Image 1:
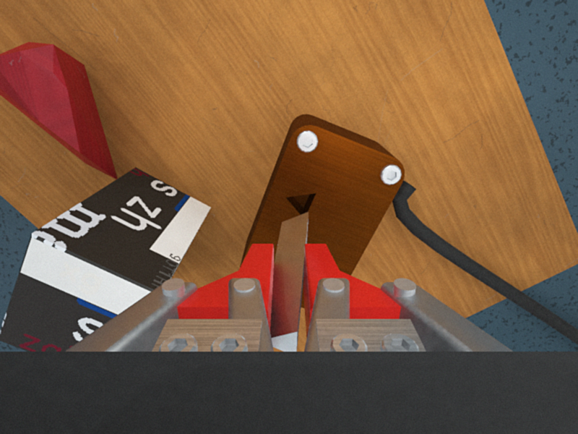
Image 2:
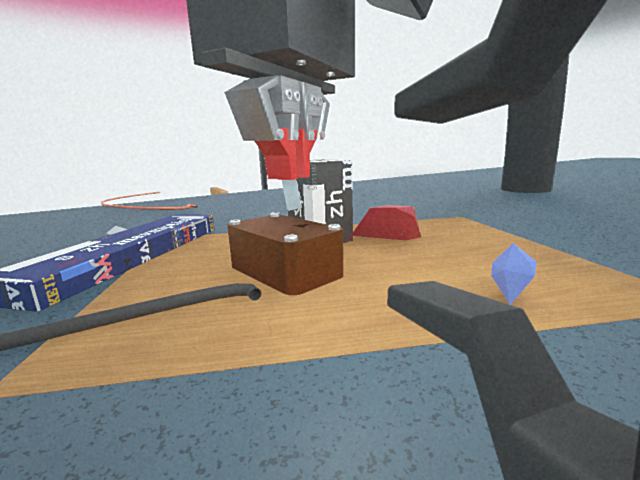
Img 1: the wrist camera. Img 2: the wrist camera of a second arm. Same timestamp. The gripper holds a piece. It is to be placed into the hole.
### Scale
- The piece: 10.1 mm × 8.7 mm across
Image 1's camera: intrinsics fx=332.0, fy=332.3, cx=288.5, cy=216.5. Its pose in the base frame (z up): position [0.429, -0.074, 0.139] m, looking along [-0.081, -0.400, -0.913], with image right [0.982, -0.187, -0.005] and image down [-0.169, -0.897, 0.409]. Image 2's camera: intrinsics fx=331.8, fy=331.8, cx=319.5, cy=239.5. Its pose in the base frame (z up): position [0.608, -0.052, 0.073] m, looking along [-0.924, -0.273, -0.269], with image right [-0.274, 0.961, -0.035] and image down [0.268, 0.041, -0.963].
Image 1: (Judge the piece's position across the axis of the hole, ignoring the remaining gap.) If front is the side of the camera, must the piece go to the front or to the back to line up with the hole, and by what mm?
To the front, 3.1 mm.
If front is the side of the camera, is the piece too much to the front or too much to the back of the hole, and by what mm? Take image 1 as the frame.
Too much to the back, 3.1 mm.
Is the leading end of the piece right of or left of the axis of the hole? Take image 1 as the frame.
Left
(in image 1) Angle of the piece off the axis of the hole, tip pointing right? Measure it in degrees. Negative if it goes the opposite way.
7
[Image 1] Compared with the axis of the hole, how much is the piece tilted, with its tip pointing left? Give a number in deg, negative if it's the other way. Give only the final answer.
-7
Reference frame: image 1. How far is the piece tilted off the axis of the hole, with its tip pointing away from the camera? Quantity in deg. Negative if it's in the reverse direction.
-13
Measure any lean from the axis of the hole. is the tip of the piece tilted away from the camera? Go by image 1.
no
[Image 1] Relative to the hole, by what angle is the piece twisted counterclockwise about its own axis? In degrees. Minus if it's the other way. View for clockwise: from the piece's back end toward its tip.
20
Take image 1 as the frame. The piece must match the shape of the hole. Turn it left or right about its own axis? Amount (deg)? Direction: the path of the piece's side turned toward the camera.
Right, 20°
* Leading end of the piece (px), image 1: [299, 223]
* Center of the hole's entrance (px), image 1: [302, 203]
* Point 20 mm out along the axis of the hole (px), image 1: [304, 228]
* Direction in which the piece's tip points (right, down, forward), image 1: [0.10, -0.60, 0.79]
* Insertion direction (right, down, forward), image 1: [0.01, -0.41, 0.91]
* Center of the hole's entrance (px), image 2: [301, 225]
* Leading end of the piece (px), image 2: [297, 208]
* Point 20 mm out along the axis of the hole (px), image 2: [299, 192]
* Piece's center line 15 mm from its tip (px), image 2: [292, 184]
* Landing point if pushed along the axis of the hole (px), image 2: [297, 224]
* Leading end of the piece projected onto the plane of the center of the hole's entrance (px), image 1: [298, 211]
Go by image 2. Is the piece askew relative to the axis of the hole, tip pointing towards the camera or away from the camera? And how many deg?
Towards, 12°
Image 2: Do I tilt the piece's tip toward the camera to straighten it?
No.
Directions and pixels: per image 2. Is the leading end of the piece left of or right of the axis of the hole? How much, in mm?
Left, 2.1 mm
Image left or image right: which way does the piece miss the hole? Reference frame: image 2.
Image left
